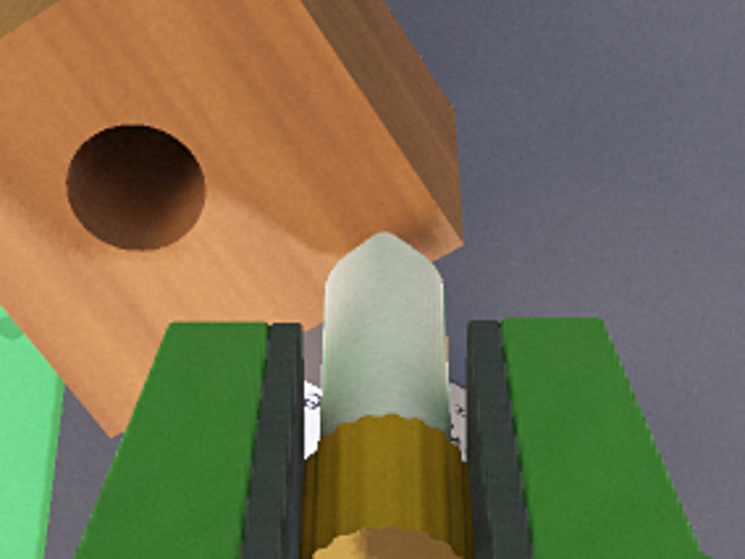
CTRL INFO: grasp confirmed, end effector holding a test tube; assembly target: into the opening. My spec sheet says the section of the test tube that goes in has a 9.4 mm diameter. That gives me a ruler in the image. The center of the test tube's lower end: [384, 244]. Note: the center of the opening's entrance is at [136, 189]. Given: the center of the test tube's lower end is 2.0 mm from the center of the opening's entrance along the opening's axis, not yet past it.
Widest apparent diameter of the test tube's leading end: 29 px
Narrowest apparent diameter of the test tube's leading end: 25 px
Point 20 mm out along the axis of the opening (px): [112, 313]
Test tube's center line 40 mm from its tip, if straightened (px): [386, 531]
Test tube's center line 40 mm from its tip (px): [386, 531]
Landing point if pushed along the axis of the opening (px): [384, 233]
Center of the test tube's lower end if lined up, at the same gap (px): [133, 200]
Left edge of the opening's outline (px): [66, 182]
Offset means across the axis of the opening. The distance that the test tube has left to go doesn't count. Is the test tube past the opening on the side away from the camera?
Yes
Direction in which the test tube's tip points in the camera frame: [0.03, -0.60, 0.80]
